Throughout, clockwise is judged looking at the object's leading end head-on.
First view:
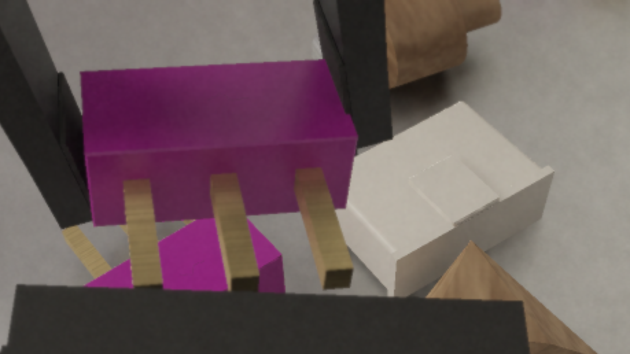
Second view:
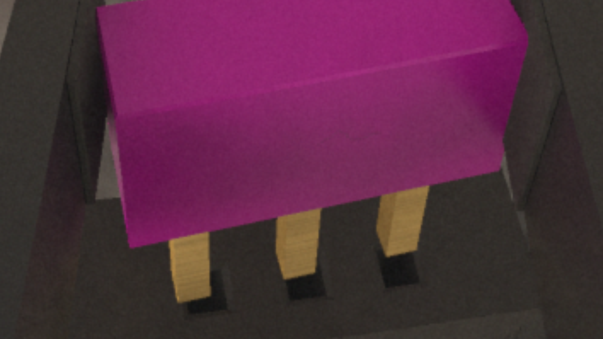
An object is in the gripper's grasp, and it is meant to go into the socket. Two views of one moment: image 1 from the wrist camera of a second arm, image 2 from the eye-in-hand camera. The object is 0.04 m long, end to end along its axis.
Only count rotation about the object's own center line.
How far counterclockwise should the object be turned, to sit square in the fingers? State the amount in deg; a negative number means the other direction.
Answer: 14.6
